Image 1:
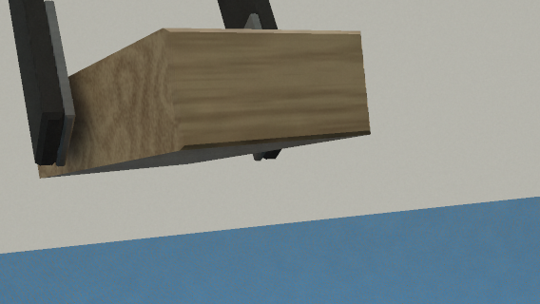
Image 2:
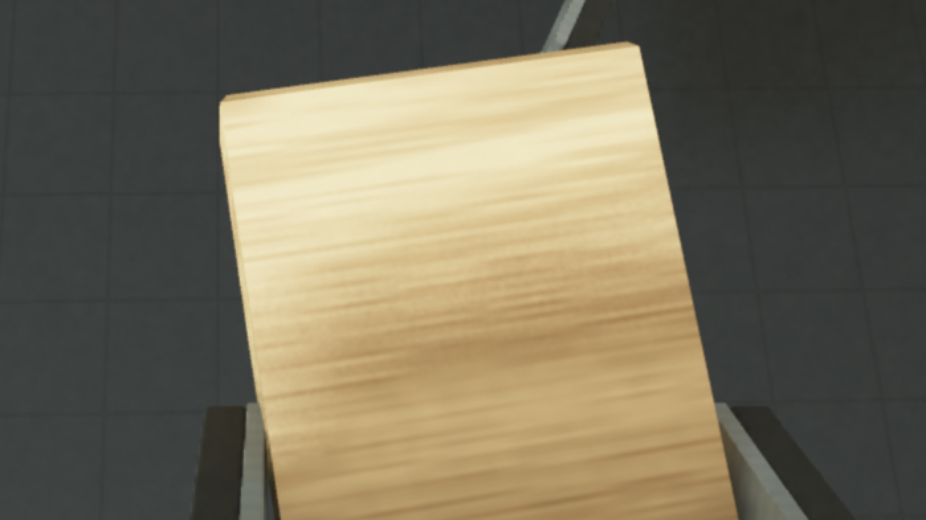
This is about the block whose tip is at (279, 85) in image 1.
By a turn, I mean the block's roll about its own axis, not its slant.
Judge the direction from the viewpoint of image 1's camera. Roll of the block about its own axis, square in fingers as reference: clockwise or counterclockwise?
counterclockwise
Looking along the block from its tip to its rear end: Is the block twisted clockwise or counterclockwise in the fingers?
counterclockwise
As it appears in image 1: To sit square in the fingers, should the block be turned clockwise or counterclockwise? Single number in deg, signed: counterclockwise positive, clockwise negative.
-4
